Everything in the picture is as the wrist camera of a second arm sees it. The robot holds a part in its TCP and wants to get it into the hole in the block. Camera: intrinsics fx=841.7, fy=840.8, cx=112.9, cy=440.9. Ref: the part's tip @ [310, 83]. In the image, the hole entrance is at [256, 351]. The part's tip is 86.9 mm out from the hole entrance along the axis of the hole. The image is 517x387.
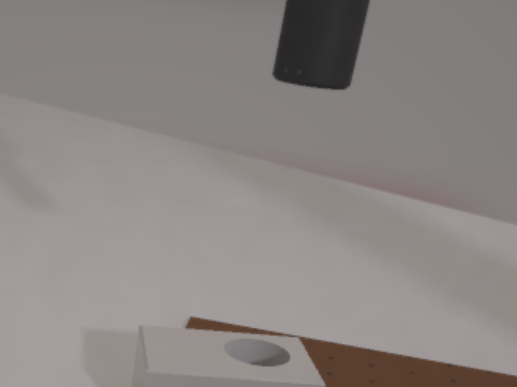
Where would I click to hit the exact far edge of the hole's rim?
[259, 339]
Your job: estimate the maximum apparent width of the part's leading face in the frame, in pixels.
71 px
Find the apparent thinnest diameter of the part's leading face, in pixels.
7 px
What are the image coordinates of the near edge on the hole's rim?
[254, 365]
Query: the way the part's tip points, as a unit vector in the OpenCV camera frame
[-0.11, 0.87, 0.49]
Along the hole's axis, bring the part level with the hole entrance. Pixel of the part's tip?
[256, 352]
